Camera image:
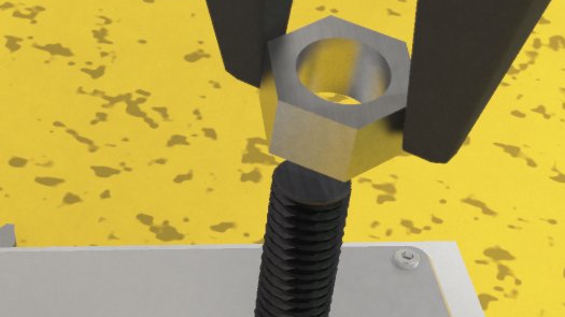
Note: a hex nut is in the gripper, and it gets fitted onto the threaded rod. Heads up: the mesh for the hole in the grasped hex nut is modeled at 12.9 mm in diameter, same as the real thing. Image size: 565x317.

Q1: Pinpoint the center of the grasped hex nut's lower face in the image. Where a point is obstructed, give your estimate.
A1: (331, 124)
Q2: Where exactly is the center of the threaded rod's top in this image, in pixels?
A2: (312, 177)
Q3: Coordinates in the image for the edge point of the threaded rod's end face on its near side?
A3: (308, 200)
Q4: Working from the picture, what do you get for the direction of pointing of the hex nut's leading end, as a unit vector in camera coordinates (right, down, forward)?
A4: [-0.09, 0.61, 0.79]
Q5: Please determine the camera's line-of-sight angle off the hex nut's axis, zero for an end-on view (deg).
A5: 46.3
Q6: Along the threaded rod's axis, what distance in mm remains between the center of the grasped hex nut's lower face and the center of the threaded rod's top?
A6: 11.1 mm
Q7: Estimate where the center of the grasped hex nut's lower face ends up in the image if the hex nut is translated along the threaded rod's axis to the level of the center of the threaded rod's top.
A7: (321, 188)
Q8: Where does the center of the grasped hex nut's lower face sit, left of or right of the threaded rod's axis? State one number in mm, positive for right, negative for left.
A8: 1.5
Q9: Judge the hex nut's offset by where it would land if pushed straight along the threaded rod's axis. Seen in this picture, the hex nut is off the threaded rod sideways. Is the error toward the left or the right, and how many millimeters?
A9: Toward the right, 1.5 mm
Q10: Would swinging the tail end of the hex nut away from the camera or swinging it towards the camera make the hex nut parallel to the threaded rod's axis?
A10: away
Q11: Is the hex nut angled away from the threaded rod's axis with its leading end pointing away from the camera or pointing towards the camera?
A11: away
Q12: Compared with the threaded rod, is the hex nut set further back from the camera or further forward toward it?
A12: Further forward
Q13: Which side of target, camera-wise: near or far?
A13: Near.
